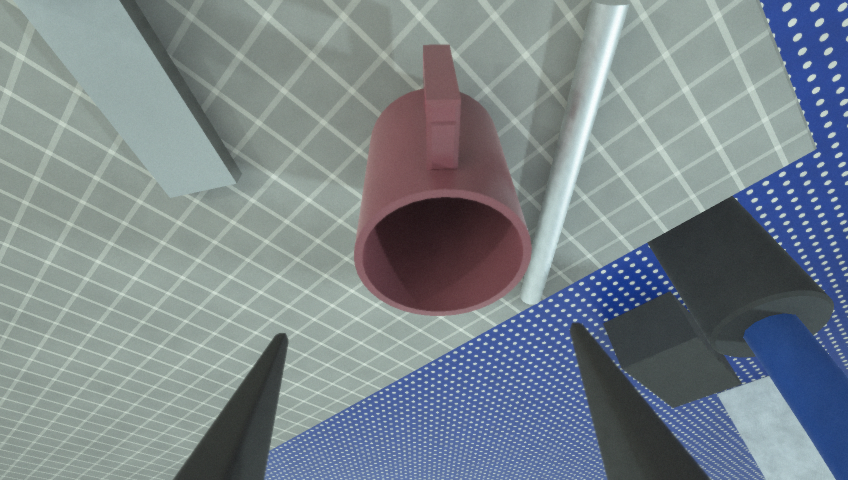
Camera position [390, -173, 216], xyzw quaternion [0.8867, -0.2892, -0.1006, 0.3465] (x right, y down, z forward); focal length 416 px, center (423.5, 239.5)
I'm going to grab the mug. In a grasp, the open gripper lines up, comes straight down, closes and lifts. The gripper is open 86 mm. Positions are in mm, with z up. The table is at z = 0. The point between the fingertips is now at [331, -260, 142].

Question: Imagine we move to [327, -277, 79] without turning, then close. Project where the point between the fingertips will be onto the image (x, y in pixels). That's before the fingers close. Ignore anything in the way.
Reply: [436, 234]

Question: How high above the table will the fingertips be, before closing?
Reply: 79 mm

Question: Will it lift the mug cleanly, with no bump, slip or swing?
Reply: Yes.
